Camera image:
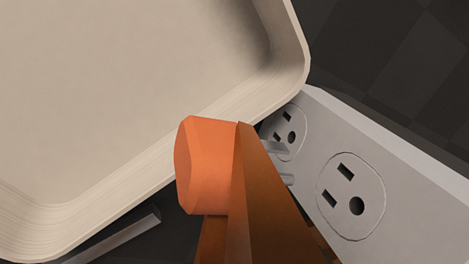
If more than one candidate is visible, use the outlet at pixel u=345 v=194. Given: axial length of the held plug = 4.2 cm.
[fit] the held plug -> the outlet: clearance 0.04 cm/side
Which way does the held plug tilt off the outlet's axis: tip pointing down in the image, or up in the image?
Up
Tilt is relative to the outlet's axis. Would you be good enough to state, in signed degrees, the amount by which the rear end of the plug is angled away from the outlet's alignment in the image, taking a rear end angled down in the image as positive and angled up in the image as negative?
+2°
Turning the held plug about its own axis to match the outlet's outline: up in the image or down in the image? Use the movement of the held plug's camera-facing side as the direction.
Up
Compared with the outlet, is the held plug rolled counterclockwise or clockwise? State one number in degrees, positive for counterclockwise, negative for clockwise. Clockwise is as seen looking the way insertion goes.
-5
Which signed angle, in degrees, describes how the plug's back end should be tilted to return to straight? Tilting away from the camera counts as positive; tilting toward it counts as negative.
-2°
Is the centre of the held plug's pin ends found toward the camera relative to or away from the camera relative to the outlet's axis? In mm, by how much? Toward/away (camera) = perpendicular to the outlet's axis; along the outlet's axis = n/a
Away, 16 mm
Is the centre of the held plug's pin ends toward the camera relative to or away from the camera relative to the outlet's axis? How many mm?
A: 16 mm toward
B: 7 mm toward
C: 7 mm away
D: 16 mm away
D
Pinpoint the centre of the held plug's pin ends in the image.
(285, 169)
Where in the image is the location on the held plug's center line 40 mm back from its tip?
(186, 160)
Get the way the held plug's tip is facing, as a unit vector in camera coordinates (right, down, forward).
[0.92, 0.13, 0.37]
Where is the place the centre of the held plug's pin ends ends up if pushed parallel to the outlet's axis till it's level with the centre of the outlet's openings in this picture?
(316, 173)
